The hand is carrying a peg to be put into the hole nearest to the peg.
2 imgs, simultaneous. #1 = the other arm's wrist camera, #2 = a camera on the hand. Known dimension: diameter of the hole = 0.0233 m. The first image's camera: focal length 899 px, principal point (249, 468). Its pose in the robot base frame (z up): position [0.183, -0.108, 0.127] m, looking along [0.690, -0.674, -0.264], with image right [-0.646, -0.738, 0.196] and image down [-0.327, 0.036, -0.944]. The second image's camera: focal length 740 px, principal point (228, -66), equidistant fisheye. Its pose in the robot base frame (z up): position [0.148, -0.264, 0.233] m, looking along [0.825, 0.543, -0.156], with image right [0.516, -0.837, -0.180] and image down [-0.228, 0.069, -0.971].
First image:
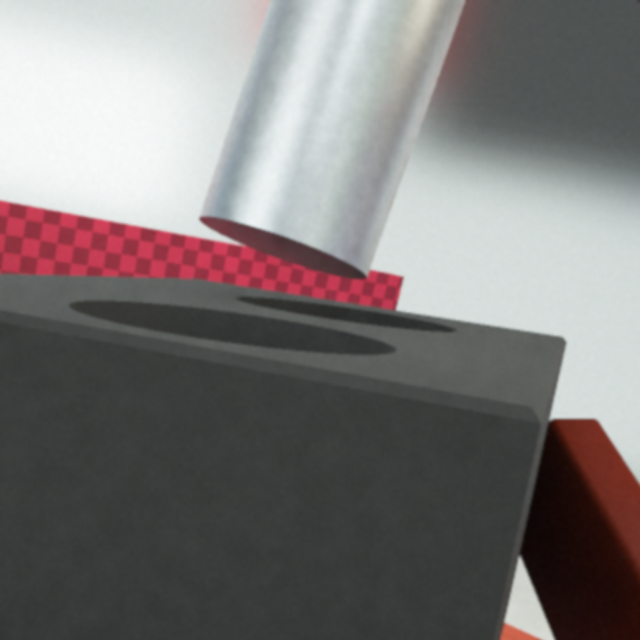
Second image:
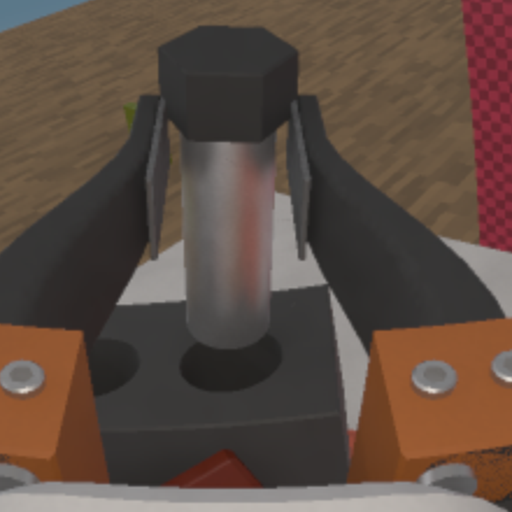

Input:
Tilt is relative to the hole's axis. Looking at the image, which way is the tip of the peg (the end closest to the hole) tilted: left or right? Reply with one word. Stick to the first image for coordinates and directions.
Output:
left
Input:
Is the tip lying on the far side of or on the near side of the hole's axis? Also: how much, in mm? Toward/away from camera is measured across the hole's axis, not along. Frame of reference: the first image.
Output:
2 mm to the far side
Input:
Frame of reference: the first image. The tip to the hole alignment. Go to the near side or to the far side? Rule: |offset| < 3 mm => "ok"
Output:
ok
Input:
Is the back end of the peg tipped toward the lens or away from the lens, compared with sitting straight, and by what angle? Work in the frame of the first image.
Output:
Away from the lens, 8.0°
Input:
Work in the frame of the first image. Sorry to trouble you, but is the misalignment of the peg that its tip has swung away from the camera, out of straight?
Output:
No
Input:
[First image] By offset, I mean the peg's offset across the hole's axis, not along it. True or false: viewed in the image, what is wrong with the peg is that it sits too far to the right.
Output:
False
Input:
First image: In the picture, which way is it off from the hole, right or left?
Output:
left
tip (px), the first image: (282, 249)
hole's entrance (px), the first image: (345, 313)
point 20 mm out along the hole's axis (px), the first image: (378, 111)
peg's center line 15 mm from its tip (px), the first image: (330, 109)
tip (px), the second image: (228, 320)
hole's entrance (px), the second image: (231, 359)
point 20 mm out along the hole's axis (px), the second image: (214, 288)
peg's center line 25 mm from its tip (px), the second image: (228, 237)
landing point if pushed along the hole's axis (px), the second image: (232, 339)
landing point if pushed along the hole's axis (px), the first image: (275, 302)
